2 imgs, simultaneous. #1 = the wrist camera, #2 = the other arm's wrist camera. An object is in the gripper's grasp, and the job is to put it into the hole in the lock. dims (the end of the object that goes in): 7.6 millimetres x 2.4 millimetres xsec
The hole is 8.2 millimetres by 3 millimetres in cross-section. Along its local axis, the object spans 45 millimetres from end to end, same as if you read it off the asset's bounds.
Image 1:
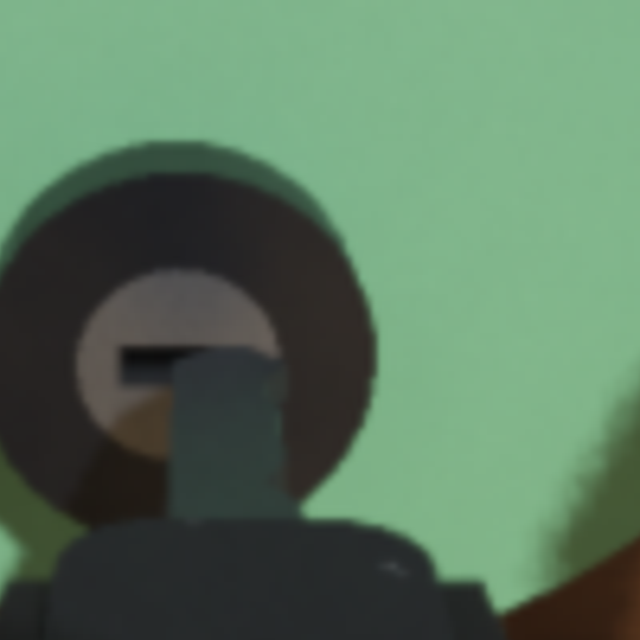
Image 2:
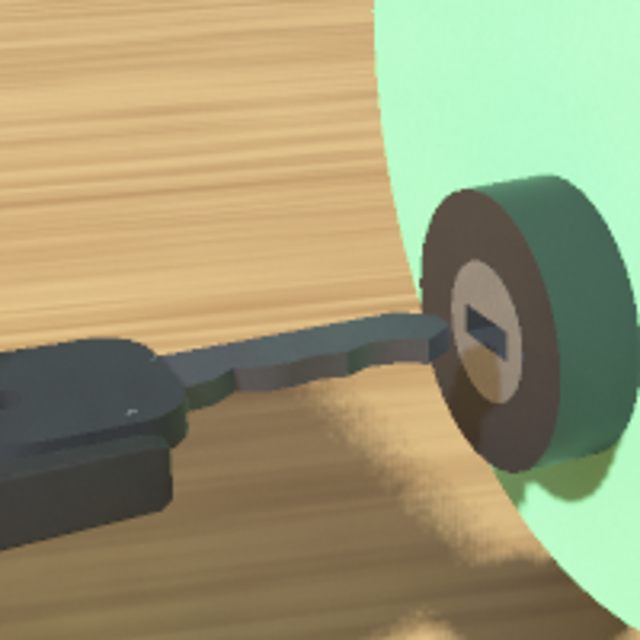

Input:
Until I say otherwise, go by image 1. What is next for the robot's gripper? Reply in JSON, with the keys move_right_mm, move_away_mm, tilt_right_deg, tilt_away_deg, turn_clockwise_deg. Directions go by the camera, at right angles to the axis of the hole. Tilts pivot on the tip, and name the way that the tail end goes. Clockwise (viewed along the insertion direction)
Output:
{"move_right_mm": -3.5, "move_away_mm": 2.0, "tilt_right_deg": 3, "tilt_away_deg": 0, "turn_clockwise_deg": 0}
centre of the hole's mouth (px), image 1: [178, 366]
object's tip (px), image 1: [232, 363]
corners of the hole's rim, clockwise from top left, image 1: [116, 346], [239, 344], [238, 386], [117, 388]
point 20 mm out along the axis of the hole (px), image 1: [193, 489]
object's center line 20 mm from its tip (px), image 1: [239, 495]
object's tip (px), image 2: [443, 332]
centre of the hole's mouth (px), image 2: [486, 332]
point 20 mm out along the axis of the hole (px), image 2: [292, 374]
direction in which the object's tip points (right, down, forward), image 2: [0.91, -0.19, 0.37]
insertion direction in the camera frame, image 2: [0.89, -0.21, 0.41]
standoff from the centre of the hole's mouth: 6.2 mm
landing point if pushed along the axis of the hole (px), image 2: [503, 319]
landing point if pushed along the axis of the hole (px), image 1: [225, 331]
